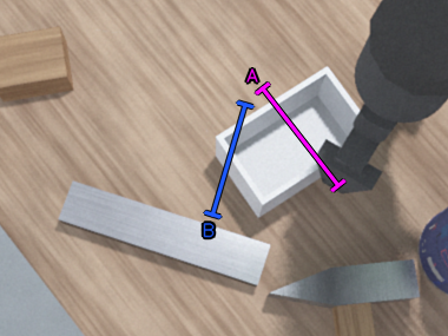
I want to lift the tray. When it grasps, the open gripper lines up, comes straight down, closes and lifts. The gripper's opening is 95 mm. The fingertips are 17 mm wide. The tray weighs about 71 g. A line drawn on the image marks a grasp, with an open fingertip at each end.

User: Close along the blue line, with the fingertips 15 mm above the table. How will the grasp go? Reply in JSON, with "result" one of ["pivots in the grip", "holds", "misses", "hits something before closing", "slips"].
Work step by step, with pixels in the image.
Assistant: Open fingertips: (212, 214) and (245, 104)
Way in: clear.
The fingers overlap it by 35 mm from their tips.
They meet a corner or a slope.
That's too steep for friction to hold.
Answer: {"result": "slips"}
